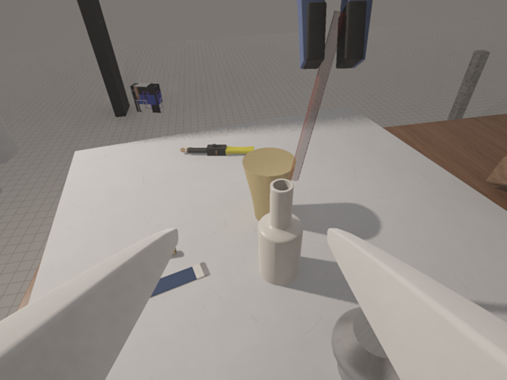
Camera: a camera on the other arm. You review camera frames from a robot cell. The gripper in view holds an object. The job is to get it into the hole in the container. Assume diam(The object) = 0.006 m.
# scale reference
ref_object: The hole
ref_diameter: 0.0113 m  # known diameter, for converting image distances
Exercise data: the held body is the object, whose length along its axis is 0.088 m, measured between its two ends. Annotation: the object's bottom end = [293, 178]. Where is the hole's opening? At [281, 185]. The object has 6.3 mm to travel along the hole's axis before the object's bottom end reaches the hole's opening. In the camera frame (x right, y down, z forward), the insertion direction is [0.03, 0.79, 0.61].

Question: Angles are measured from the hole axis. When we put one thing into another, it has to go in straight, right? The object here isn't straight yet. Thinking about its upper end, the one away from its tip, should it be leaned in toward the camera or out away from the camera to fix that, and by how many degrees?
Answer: In toward the camera, 10 degrees.

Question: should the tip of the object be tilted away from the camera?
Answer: yes

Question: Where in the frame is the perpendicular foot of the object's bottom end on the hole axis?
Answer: [282, 176]

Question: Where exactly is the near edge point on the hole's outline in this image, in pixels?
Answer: [281, 190]

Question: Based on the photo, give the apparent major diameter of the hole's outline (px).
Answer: 18 px

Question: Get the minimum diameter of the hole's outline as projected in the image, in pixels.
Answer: 11 px

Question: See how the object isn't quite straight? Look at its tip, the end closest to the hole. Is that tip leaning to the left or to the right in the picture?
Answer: Left

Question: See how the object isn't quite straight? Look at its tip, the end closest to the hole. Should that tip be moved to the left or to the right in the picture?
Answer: Right

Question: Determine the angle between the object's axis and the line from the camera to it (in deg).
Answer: 65°

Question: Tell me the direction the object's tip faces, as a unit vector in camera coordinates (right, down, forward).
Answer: [-0.18, 0.86, 0.48]

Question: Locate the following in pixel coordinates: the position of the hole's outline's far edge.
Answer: [282, 179]

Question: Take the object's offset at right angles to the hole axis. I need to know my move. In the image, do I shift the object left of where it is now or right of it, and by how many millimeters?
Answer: Left of it, 7.0 mm

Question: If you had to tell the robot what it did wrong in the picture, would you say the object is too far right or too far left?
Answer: I'd say it's too far right.

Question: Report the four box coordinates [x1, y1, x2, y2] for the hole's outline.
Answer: [272, 179, 291, 190]

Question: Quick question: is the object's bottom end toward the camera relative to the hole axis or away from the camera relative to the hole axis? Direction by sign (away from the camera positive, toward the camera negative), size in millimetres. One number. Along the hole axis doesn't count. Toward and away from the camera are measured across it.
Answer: -1.2

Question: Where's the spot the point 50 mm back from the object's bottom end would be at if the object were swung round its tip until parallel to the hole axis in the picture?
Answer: [298, 97]

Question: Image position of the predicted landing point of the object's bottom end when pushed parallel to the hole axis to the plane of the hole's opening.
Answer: [293, 186]
